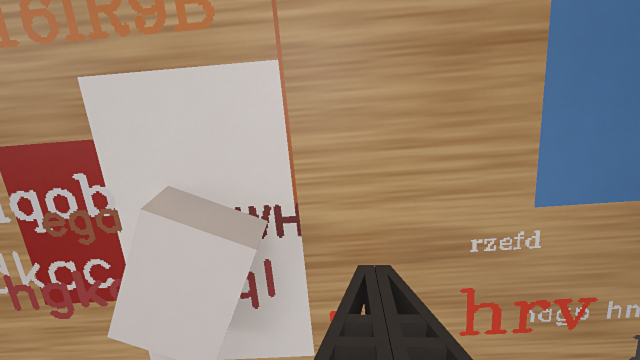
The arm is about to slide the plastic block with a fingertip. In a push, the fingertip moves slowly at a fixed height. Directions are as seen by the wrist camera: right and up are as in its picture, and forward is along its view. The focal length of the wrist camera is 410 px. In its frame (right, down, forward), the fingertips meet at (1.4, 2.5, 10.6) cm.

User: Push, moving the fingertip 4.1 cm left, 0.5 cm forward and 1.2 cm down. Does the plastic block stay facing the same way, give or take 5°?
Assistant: No.

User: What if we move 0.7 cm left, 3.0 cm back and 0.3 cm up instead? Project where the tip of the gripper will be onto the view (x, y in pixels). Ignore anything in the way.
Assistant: (356, 300)
